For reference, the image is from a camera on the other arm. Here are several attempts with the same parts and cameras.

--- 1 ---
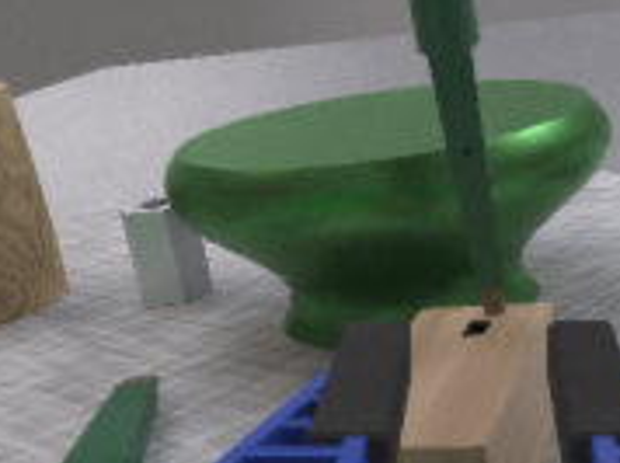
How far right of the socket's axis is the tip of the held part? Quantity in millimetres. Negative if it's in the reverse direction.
3.5

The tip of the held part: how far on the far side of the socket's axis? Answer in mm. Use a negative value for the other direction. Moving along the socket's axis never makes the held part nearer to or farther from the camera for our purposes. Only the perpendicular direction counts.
-0.7

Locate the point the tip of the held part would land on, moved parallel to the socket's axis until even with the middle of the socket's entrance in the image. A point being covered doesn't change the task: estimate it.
(496, 326)

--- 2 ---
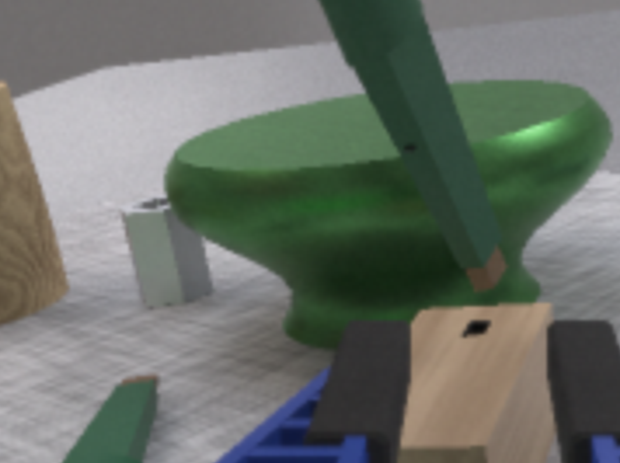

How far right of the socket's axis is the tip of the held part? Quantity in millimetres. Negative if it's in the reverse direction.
3.7

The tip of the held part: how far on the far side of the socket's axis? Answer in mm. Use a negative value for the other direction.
-3.8

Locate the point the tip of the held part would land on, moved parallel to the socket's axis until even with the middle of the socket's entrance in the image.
(499, 332)

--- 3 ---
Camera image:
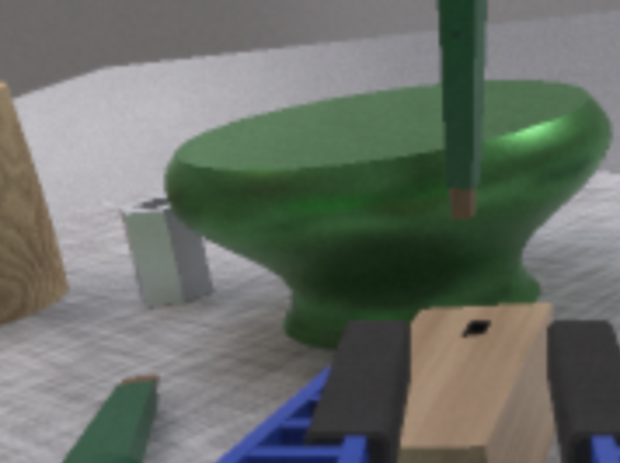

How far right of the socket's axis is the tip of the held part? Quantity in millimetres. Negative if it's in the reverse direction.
0.3

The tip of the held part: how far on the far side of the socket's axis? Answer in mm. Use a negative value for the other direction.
5.7

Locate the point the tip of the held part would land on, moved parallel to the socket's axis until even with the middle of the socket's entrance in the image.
(477, 317)

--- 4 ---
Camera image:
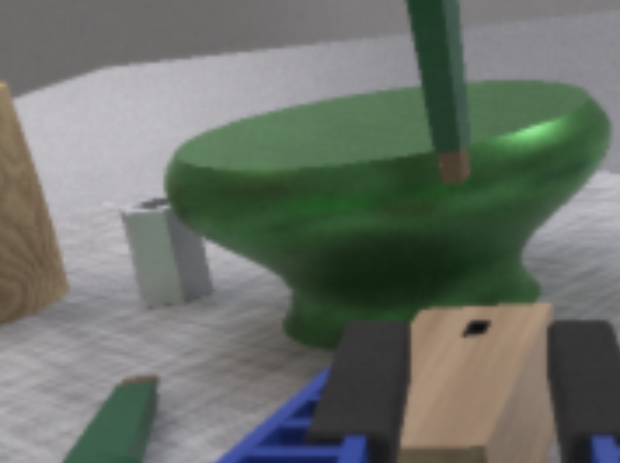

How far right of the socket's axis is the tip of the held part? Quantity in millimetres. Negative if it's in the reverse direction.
0.0

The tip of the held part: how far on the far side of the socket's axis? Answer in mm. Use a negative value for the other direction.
0.0

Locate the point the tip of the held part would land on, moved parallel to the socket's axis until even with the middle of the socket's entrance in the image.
(476, 328)

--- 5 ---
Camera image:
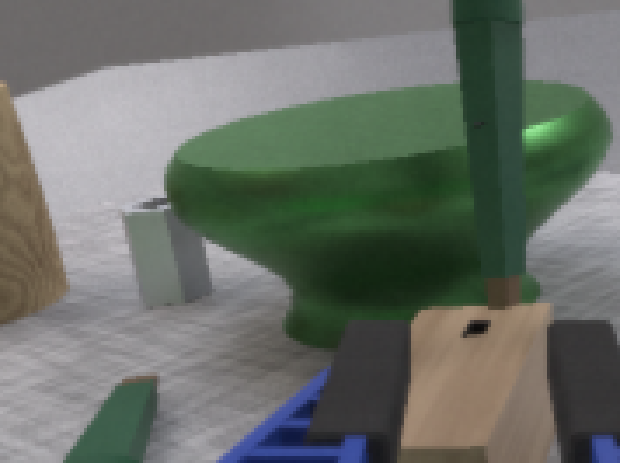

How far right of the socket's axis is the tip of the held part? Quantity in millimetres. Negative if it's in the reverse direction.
5.4

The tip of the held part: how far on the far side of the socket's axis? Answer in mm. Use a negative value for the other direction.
-4.2

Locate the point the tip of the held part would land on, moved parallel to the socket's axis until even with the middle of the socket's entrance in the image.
(509, 332)

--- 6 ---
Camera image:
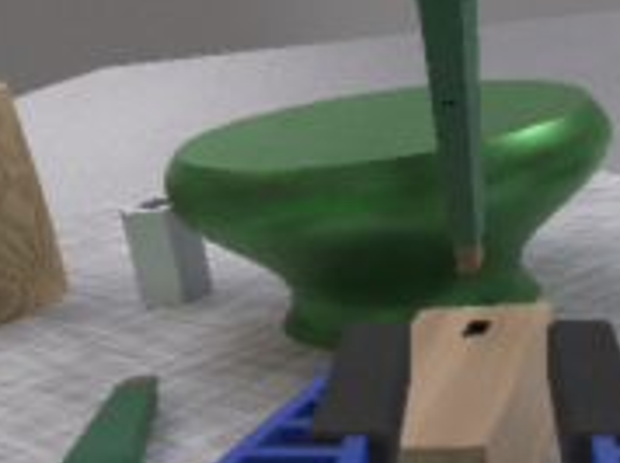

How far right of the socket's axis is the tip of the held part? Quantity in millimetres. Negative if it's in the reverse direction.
0.3

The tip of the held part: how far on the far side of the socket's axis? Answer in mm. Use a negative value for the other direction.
4.6

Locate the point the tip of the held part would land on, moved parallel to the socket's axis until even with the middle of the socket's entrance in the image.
(477, 319)

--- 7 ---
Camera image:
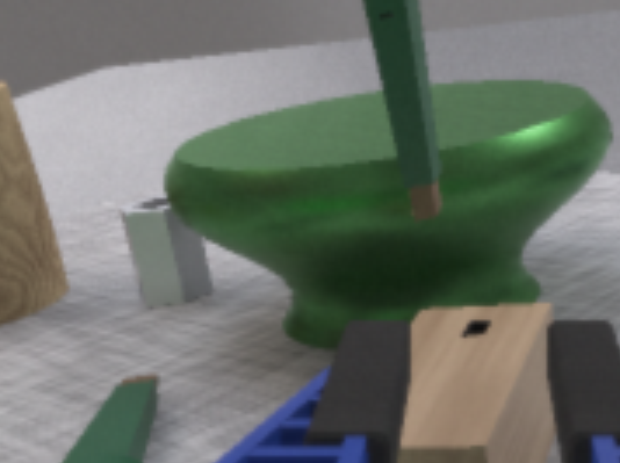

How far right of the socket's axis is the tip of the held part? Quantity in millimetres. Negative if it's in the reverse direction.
-5.2

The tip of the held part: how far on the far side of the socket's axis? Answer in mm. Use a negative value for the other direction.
-16.3

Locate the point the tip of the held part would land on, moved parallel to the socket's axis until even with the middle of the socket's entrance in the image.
(450, 365)

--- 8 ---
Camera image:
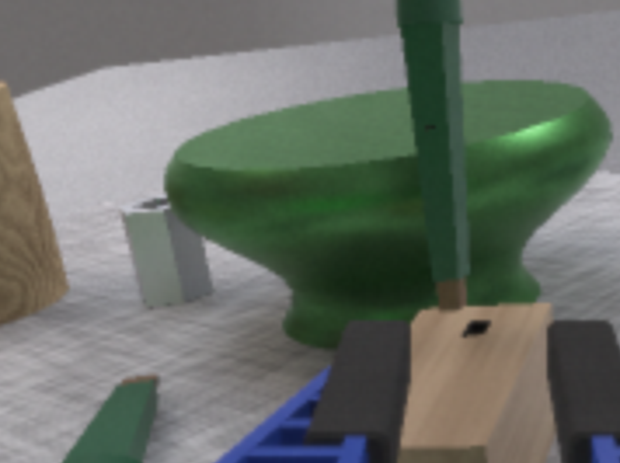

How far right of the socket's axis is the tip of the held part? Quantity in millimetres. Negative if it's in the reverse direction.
-3.4

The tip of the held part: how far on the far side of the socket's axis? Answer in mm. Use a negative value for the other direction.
-3.5

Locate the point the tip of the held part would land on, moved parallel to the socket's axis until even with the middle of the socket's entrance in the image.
(458, 337)
